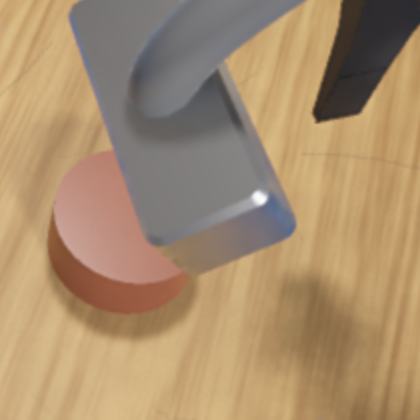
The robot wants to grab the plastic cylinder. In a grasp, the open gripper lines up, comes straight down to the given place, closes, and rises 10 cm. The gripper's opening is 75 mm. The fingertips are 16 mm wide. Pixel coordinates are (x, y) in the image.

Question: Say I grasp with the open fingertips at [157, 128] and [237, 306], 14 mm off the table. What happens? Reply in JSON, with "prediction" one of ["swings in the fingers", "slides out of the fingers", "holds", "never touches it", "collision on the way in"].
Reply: {"prediction": "slides out of the fingers"}
